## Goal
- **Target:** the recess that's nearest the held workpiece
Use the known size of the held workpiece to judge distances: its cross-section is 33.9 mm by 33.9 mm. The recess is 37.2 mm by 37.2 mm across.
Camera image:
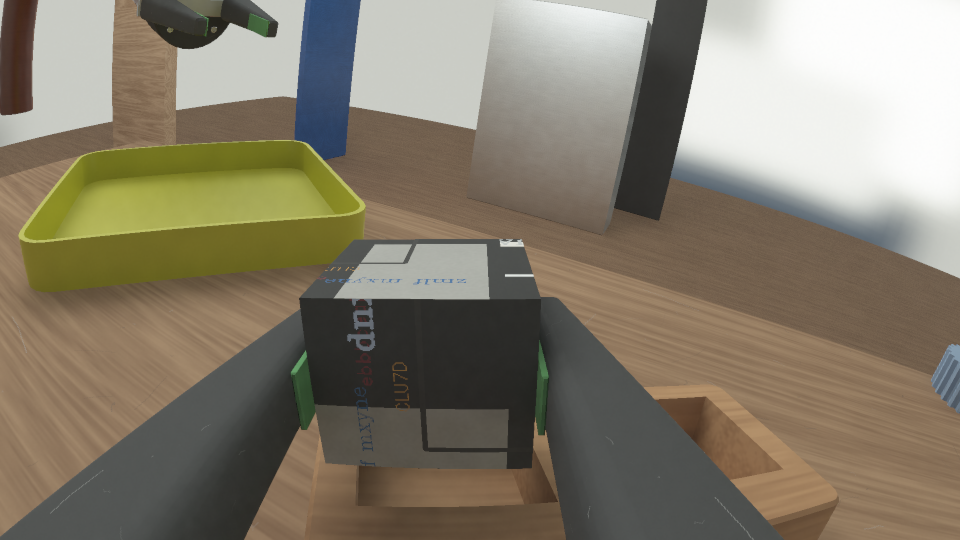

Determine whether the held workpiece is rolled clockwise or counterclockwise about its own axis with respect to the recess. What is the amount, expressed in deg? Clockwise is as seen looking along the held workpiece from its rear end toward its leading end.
10.0 degrees clockwise

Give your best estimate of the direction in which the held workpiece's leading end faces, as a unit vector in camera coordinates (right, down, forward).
[0.00, 0.95, 0.30]

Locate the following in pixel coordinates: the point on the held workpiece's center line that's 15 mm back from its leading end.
(431, 341)

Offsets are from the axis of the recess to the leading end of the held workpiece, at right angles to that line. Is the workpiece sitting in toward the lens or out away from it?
in

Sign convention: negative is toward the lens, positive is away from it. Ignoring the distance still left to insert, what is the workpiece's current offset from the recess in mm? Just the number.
-5.0

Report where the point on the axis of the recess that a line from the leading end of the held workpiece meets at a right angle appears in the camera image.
(452, 401)

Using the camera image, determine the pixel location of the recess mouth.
(447, 447)

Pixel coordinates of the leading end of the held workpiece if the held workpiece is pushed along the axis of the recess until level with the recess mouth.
(430, 459)

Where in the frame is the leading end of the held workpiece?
(434, 412)

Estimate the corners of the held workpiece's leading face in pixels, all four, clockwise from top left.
(364, 368), (518, 370), (531, 468), (325, 463)

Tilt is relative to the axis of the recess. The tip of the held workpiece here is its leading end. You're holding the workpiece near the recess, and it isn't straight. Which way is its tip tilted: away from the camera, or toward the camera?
away

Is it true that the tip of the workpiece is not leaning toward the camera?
Yes

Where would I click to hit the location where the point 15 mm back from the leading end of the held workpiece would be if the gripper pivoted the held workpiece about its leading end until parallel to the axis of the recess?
(441, 341)

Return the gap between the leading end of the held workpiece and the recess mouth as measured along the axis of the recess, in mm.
11.5

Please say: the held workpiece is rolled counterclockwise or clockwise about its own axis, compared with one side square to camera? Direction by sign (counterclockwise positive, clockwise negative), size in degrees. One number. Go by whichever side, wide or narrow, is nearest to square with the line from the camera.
-6.0

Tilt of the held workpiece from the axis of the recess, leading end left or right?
Right
